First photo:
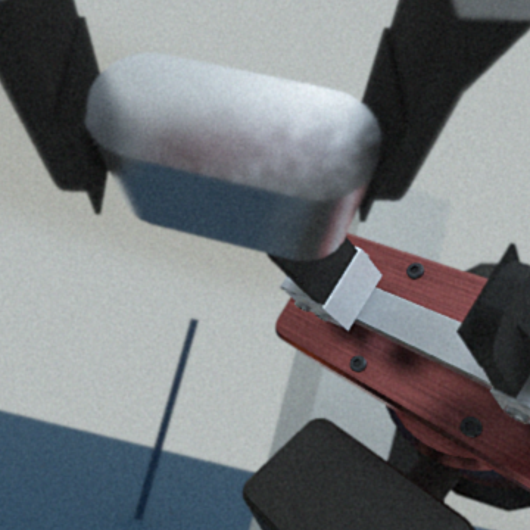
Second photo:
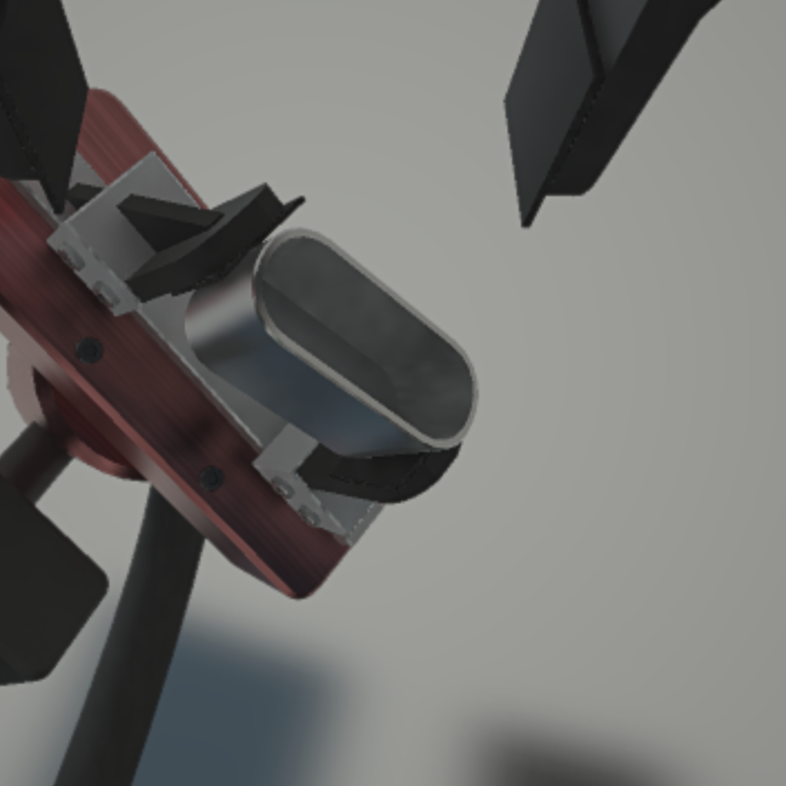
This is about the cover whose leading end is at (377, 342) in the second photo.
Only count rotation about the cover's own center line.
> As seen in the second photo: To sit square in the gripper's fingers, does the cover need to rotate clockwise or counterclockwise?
Clockwise
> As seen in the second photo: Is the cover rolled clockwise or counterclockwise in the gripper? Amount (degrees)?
Counterclockwise, 14.6°
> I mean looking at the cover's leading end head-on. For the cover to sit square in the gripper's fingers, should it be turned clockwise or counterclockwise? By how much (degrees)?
Clockwise, 14.6°
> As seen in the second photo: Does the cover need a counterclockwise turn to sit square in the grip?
No
